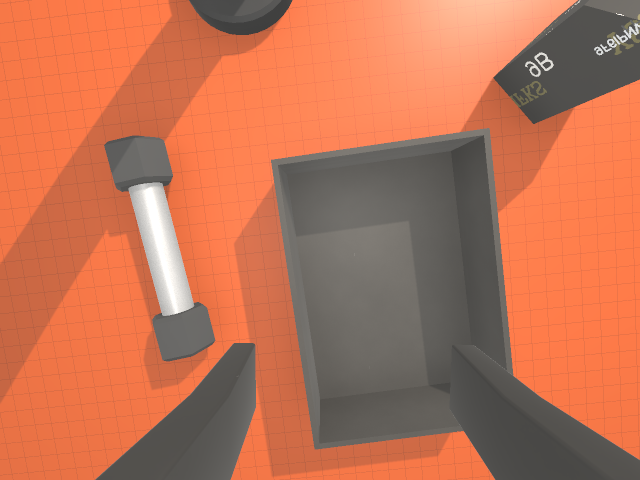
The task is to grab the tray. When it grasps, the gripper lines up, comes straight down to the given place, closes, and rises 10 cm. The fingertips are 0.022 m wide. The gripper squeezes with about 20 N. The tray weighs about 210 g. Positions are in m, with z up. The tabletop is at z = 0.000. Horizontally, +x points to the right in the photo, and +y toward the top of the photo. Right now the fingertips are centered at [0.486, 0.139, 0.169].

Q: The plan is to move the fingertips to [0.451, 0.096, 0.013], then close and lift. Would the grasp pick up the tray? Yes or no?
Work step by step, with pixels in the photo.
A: Open fingertips: [252, 331] and [330, 331]
Their height above the table: 0.013 m
Way in: clear.
The fingers overlap it by 0.044 m from their tips.
Width at the pads: 0.005 m
Once gripped, the pads press on it head-on.
Weight: about 210 g
Center of mass: [387, 283], 0.076 m horizontally from the middle of where it's gripped
The pads can hold that.
Answer: Yes

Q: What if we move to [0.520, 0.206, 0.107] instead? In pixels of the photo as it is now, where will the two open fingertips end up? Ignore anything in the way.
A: [346, 185] and [474, 185]

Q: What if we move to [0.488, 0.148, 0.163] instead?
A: [265, 340] and [451, 342]

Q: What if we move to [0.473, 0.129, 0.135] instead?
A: [242, 358] and [388, 360]

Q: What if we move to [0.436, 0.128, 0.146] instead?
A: [144, 372] and [302, 373]

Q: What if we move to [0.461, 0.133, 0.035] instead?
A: [259, 292] and [345, 293]

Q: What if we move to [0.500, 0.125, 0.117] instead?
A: [306, 349] and [437, 350]

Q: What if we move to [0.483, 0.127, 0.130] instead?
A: [266, 358] and [408, 359]

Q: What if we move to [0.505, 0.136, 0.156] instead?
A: [314, 365] and [487, 366]
